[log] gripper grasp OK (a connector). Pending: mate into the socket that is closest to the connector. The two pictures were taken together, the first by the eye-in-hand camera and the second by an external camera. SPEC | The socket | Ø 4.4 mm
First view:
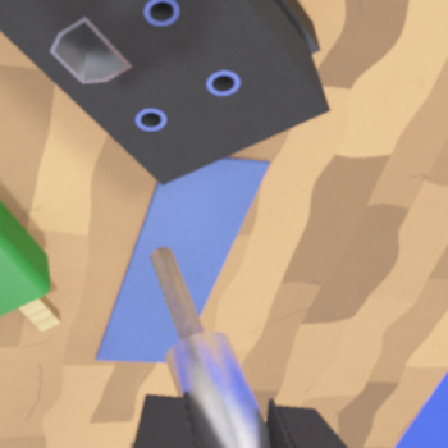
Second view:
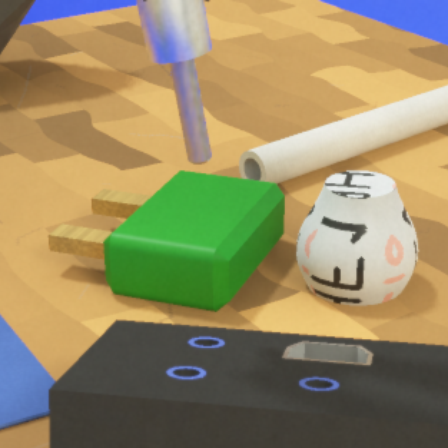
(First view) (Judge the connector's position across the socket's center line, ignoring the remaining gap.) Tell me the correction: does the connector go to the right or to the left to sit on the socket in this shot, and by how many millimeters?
To the left, 0.8 millimeters

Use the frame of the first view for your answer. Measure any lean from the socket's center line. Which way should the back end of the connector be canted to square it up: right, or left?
It should be canted left.

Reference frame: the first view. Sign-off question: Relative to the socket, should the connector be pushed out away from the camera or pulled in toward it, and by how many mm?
In toward the camera, 1.7 mm

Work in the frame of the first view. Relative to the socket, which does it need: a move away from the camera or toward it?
toward

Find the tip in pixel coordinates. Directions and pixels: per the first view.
(160, 251)

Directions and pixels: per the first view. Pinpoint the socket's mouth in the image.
(151, 119)

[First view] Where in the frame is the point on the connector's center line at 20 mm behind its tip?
(202, 362)

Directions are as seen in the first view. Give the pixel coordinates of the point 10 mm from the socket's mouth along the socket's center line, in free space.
(152, 156)

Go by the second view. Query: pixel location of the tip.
(200, 161)

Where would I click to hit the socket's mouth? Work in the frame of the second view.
(206, 342)

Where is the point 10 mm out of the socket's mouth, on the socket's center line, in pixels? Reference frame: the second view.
(208, 285)

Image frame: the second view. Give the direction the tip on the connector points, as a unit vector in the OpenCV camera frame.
[0.17, 0.86, 0.48]

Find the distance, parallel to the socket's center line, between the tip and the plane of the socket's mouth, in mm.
30.6 mm

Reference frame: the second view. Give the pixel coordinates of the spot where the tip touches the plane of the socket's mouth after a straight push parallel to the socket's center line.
(196, 341)

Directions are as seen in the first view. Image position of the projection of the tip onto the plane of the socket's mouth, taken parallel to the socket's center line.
(155, 125)
